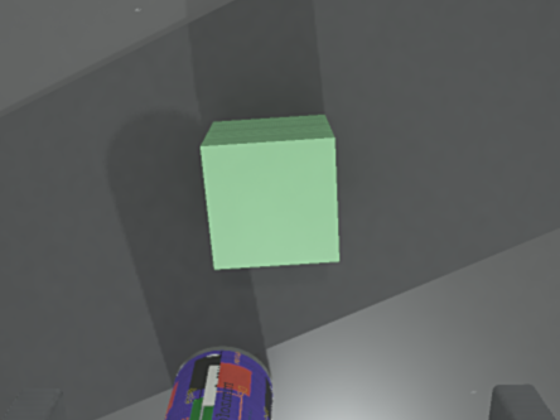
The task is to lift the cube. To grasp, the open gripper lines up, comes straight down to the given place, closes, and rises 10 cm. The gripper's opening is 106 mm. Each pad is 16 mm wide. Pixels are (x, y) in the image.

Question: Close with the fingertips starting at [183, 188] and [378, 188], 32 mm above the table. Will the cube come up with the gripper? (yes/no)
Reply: yes
